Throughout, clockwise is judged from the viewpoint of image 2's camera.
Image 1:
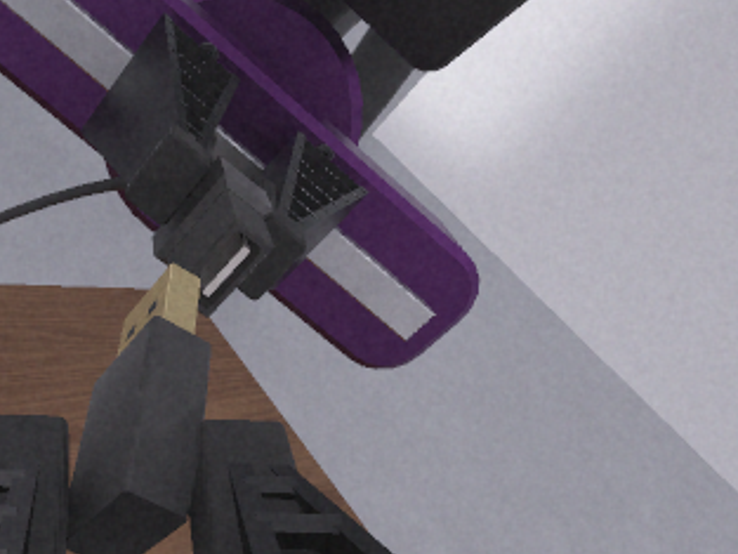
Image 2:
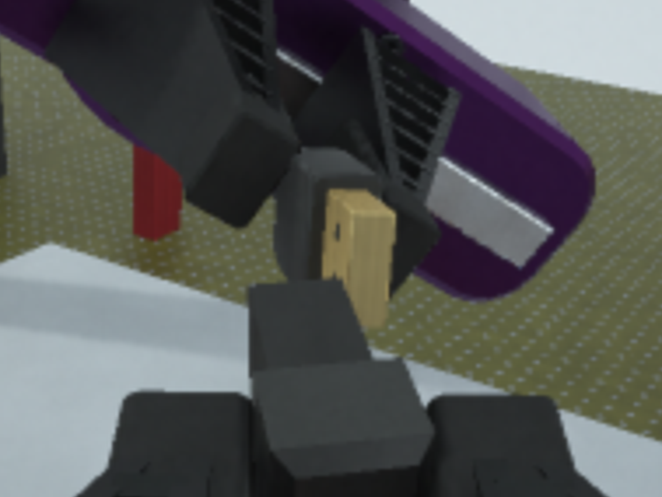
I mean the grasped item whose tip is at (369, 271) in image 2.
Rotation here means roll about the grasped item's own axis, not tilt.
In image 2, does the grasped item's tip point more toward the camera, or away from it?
toward
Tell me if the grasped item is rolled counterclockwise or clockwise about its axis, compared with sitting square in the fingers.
counterclockwise
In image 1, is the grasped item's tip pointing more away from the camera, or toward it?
away
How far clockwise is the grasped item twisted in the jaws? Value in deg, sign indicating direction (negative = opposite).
-28
